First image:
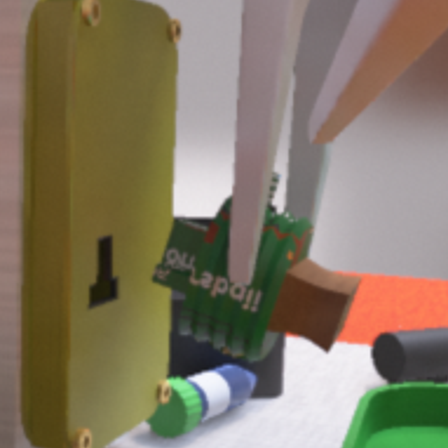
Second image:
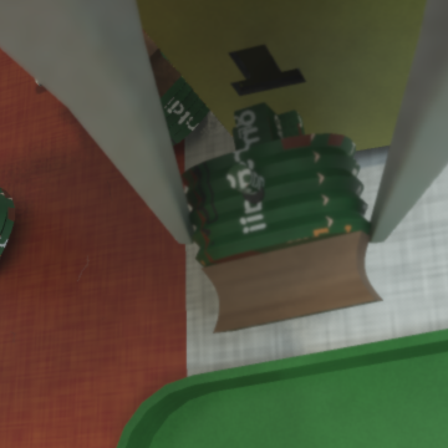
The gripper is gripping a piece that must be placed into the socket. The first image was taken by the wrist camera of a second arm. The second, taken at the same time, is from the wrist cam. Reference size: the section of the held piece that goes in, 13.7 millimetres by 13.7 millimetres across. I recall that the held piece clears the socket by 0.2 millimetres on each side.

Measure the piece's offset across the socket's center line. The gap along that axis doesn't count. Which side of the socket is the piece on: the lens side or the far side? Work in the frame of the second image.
the lens side
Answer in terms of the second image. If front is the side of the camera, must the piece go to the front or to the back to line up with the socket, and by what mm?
To the back, 6.2 mm.
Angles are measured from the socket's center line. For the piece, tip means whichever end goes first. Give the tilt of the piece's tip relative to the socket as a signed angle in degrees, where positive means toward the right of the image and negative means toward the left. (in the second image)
-11°
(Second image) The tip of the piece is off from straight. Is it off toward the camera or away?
toward
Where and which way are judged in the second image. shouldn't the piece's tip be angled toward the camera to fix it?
no
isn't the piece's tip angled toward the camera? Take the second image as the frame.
yes
